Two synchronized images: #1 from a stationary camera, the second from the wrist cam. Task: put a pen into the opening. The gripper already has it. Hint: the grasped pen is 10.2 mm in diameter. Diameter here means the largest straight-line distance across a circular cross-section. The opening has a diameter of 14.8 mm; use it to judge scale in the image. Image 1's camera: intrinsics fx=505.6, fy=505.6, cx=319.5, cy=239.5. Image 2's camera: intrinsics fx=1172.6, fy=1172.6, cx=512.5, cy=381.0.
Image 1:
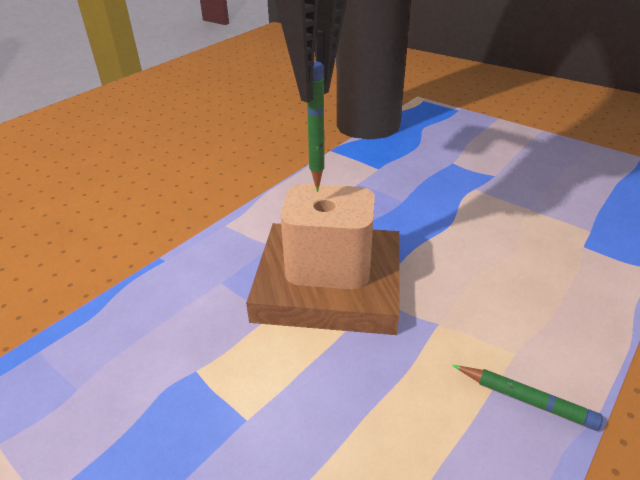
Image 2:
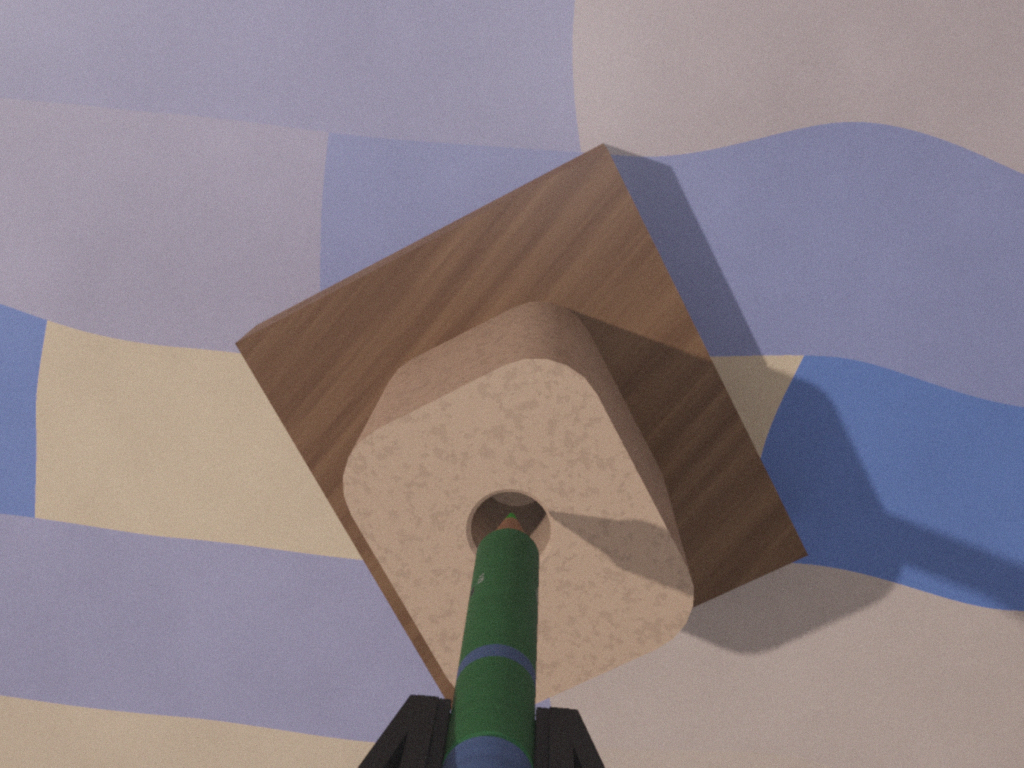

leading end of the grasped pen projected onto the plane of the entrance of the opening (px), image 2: x=513, y=499
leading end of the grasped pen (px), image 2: x=511, y=515
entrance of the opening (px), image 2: x=510, y=531
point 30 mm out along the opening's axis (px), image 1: x=324, y=166
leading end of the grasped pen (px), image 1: x=317, y=191
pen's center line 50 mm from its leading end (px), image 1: x=315, y=123
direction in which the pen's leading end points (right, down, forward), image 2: [0.03, -0.25, 0.97]
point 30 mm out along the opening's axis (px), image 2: x=504, y=602
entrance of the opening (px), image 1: x=324, y=205
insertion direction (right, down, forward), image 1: [0.02, 0.78, 0.62]
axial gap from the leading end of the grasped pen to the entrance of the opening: 8.4 mm
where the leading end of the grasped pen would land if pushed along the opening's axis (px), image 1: x=317, y=201

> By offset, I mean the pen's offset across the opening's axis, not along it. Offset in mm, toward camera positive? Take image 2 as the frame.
6.3 mm
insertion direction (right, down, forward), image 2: [0.03, -0.25, 0.97]

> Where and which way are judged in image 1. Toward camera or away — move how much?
4.0 mm toward the camera.
